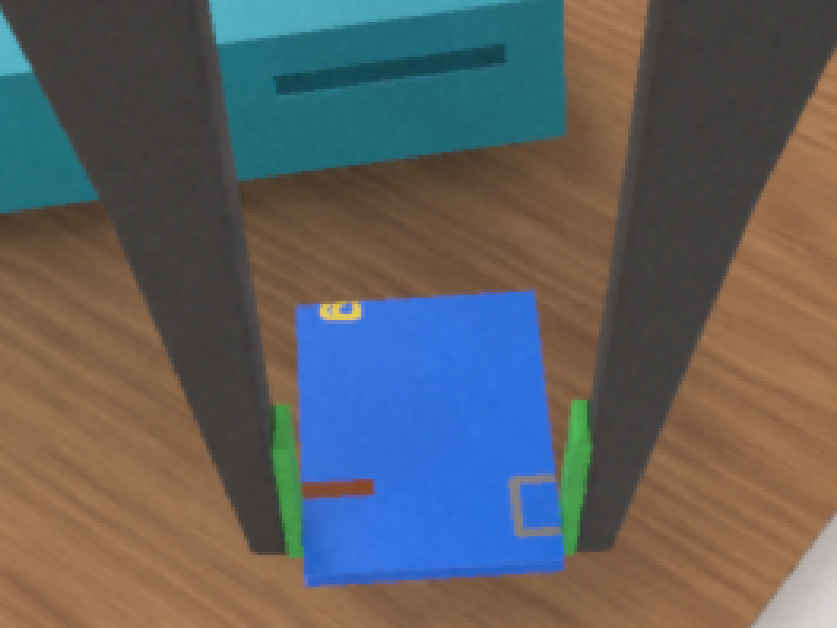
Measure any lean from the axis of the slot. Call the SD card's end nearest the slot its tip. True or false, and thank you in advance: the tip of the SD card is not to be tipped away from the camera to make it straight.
True
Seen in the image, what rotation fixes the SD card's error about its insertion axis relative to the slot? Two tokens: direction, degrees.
anticlockwise 4
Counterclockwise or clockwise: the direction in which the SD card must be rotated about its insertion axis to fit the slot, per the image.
counterclockwise
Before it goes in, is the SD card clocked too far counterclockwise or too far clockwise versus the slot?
clockwise
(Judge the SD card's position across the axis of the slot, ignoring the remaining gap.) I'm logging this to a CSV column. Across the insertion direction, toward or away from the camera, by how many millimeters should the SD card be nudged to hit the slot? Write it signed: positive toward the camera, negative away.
3.7
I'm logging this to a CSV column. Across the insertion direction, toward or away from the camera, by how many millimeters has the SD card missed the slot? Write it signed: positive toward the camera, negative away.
-3.7
